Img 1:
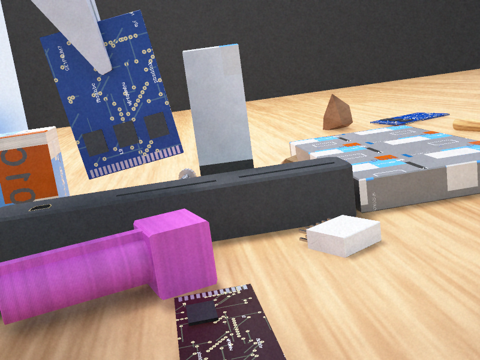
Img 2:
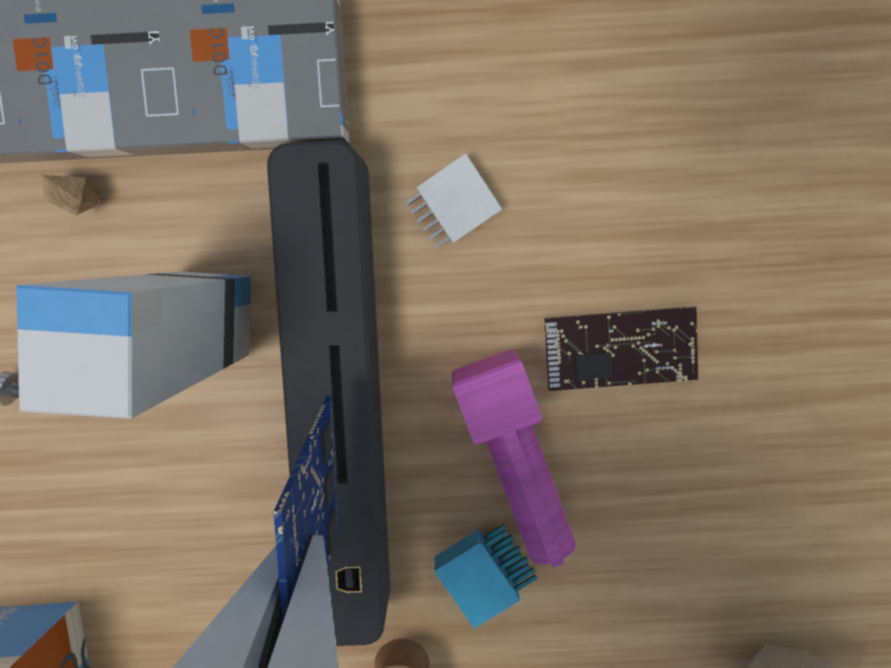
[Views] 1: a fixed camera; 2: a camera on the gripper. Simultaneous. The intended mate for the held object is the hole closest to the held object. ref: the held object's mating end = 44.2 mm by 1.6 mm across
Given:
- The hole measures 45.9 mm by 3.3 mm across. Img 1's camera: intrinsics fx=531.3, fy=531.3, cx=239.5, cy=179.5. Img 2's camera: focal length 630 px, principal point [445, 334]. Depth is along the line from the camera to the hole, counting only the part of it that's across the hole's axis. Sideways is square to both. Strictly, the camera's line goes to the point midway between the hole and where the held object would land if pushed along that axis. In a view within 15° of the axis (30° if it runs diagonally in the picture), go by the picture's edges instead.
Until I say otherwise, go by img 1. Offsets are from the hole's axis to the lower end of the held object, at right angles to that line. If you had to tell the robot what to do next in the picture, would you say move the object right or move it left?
I'd say move it right.
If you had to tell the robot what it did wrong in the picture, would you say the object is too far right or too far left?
I'd say it's too far left.
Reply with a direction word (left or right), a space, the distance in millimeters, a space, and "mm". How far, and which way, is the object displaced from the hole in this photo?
left 12 mm
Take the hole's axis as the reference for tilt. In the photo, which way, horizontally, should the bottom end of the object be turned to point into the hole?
Left
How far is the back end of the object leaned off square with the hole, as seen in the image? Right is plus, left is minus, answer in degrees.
-8°
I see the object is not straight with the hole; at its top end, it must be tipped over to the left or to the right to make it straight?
It must be tipped to the right.
